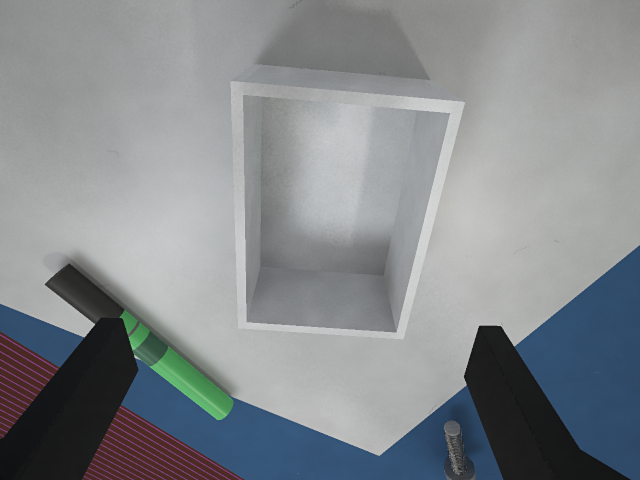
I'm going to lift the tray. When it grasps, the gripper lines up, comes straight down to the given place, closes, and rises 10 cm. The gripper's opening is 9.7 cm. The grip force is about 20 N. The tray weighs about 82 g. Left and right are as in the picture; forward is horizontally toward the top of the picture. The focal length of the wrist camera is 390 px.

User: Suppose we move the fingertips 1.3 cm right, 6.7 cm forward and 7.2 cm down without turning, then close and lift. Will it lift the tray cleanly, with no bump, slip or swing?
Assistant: Yes

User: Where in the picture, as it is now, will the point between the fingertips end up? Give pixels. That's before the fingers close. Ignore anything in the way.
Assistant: (342, 65)

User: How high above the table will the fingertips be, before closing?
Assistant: 3.2 cm

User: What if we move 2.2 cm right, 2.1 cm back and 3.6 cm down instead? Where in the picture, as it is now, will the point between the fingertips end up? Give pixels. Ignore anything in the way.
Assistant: (362, 320)

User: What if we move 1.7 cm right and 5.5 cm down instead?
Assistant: (348, 248)

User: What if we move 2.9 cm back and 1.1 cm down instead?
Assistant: (303, 386)

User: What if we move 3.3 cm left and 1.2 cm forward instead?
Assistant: (178, 316)
